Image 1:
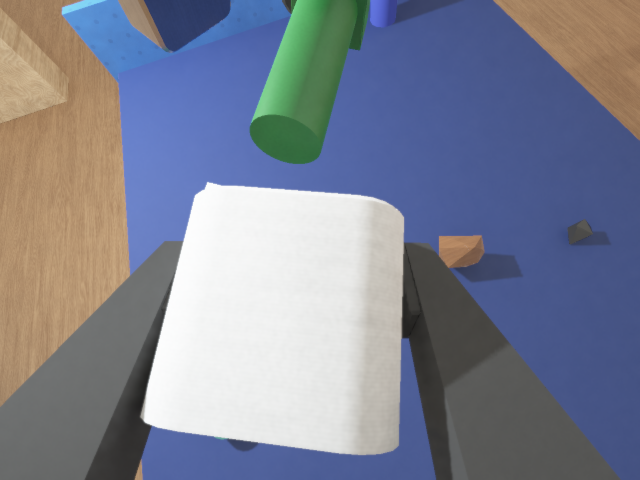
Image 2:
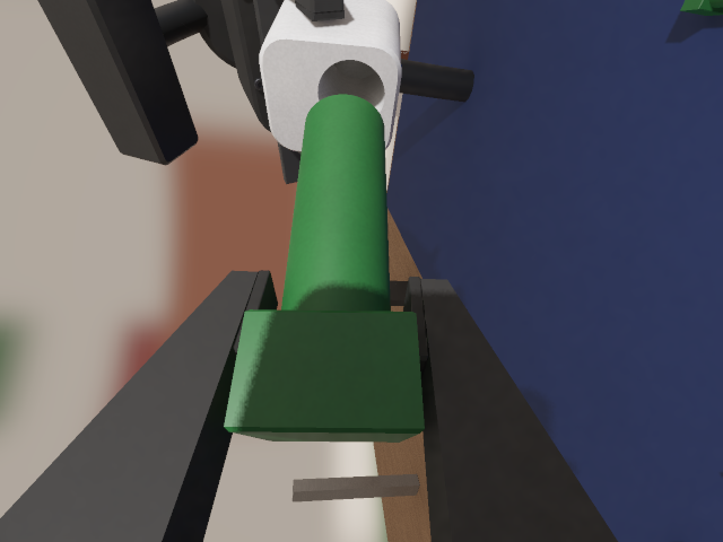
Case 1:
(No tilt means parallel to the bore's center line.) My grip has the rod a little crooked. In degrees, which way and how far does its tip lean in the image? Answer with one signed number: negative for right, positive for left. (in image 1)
7°
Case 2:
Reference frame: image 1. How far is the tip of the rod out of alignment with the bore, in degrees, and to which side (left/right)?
7 degrees, left
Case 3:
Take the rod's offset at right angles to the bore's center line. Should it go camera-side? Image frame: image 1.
Yes.
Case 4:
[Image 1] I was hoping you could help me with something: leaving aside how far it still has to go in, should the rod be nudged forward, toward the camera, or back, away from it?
forward
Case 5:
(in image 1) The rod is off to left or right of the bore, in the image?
Left
